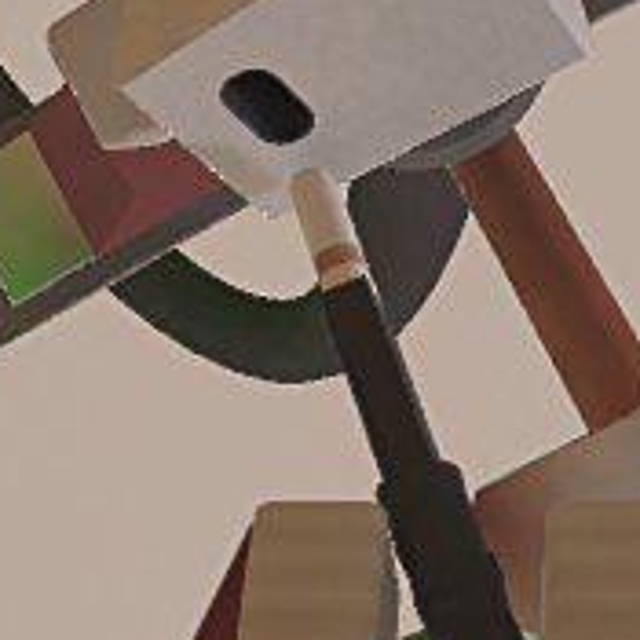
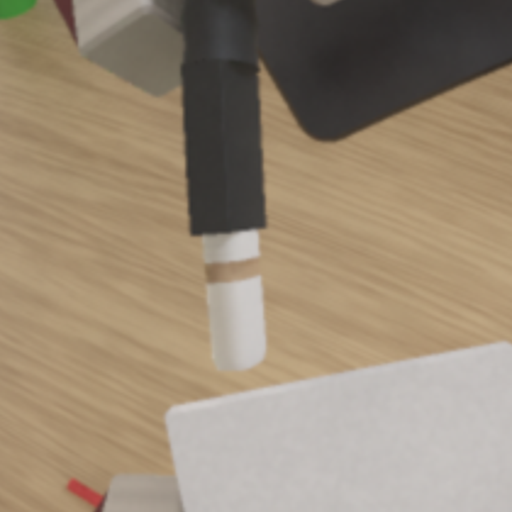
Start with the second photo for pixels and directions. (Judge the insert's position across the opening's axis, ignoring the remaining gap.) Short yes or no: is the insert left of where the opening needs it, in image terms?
Yes

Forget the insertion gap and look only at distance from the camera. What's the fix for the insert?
Move it away from the camera.

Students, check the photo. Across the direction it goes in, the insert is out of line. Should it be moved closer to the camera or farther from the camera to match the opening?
Farther

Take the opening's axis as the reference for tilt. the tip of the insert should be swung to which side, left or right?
right

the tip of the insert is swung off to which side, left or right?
left

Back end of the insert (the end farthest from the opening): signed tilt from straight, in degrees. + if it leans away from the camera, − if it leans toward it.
-16°
